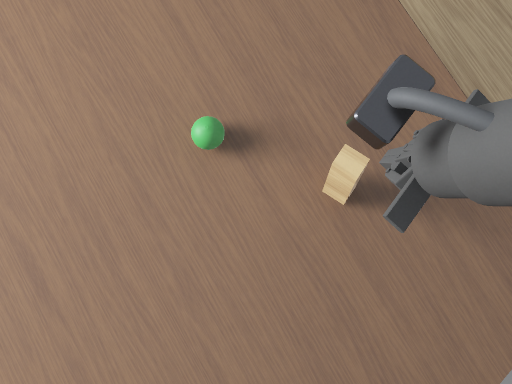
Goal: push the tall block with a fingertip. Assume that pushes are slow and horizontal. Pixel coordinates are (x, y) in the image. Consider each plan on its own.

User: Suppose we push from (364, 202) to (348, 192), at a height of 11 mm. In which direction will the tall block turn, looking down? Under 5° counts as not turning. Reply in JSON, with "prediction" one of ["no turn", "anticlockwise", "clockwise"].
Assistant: {"prediction": "no turn"}

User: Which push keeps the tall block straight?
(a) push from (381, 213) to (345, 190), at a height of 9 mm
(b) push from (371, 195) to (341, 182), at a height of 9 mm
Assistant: (a)
